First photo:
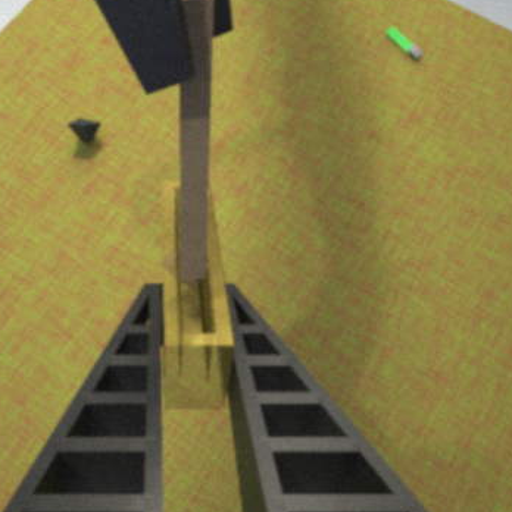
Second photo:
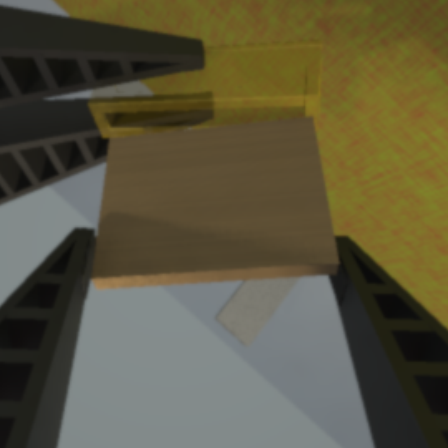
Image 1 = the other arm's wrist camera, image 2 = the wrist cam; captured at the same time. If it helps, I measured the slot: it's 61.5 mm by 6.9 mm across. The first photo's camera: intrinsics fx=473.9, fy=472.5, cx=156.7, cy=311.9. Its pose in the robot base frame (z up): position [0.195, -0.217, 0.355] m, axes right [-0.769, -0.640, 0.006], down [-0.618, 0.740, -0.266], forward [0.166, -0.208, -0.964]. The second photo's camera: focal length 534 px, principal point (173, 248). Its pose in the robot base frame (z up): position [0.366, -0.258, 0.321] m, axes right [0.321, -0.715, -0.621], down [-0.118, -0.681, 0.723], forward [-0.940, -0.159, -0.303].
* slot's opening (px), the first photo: (191, 246)
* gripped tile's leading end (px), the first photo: (191, 219)
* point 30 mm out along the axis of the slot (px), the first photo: (198, 139)
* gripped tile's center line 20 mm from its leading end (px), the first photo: (191, 141)
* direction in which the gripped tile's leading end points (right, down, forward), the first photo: [0.04, 0.81, 0.59]
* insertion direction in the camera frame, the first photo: [0.00, 0.70, 0.71]
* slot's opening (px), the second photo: (200, 119)
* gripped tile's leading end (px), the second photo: (209, 133)
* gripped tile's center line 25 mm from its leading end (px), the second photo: (210, 198)
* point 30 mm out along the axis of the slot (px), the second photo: (184, 197)
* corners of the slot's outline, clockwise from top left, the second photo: (103, 113), (303, 107), (303, 125), (110, 129)
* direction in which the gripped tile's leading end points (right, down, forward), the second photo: [0.03, -0.82, 0.57]
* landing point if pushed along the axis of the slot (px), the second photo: (212, 118)
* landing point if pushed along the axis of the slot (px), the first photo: (190, 238)
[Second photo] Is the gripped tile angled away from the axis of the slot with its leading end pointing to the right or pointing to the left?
left
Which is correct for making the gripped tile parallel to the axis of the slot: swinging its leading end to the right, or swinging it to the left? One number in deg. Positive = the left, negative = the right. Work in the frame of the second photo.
-8
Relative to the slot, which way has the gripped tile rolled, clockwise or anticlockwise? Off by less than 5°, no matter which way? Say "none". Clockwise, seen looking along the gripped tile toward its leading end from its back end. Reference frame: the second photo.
none
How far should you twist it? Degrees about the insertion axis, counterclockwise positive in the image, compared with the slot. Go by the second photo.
+2
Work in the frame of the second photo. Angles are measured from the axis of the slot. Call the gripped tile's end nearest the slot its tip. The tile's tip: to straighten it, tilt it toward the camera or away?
Toward, by 5°.
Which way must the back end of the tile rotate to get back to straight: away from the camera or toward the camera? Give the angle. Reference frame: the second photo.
Away from the camera, 5°
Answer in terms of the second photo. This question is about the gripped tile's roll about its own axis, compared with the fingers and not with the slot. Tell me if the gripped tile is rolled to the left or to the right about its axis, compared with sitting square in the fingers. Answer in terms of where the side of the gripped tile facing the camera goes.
left
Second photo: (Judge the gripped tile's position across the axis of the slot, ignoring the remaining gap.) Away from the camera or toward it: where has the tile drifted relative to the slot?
Toward it
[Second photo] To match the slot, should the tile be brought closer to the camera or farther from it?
Farther
